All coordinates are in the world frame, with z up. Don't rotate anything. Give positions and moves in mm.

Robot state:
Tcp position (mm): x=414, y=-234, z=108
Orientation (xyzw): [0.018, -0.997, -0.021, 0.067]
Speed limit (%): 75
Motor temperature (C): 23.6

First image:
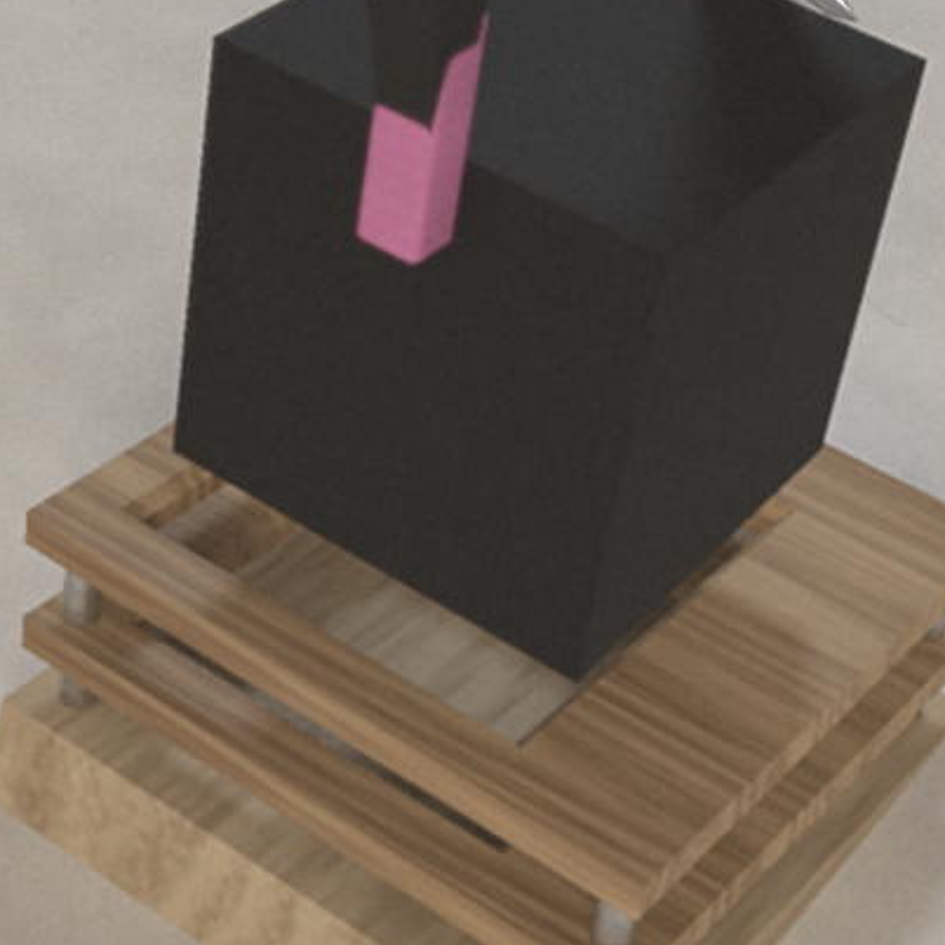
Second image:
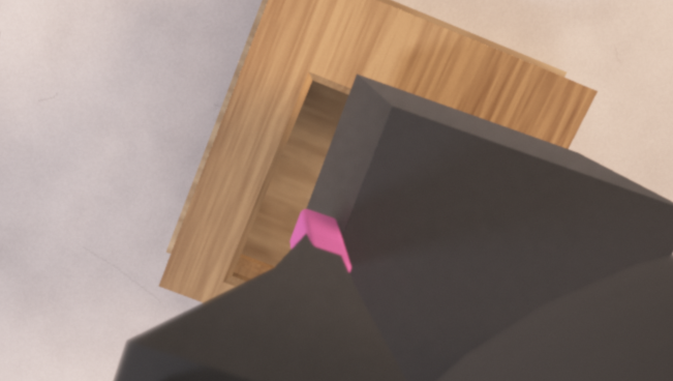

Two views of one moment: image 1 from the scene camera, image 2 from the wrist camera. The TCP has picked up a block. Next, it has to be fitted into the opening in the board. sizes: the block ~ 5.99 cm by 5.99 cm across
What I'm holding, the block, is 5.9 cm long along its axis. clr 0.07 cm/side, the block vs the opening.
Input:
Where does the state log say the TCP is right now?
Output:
x=414, y=-234, z=108
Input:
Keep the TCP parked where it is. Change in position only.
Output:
x=0, y=0, z=0
